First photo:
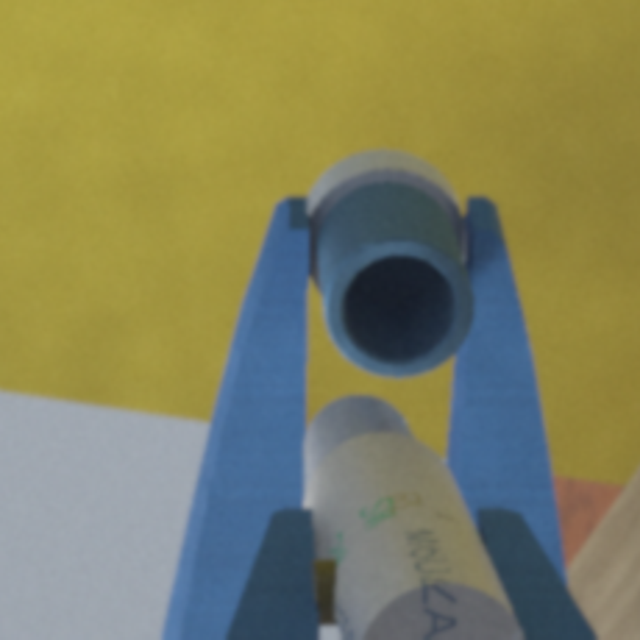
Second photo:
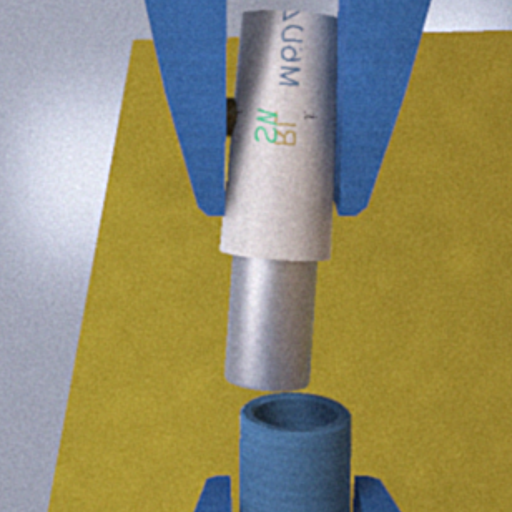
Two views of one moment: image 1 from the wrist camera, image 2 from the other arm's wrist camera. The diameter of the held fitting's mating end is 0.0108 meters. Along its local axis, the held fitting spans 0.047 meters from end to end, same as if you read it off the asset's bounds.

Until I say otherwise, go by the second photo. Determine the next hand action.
Swing the held fitting's back end 3.4 degrees left and 7.9 degrees closer to the camera, pivoting on its tip. Shift the held fitting 3.8 mm right and 11.2 mm farther from the camera. Then push it straight in.
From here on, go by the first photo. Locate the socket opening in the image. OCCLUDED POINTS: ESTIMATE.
(399, 309)
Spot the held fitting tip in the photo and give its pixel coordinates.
(357, 446)
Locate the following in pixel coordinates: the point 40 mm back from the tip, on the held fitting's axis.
(427, 627)
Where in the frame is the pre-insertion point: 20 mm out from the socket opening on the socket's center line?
(418, 397)
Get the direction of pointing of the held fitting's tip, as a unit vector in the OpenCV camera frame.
[-0.06, -0.06, 1.00]
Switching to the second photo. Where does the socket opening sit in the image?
(295, 411)
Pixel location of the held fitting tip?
(266, 381)
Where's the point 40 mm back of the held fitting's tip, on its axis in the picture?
(287, 67)
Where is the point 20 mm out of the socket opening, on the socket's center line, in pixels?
(296, 268)
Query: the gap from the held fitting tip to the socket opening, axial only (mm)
8.1 mm
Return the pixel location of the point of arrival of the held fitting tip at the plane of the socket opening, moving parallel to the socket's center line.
(266, 443)
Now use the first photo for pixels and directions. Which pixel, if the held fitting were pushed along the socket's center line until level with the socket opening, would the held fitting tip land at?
(352, 409)
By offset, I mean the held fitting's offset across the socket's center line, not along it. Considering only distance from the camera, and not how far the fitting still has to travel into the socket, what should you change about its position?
Move it closer to the camera
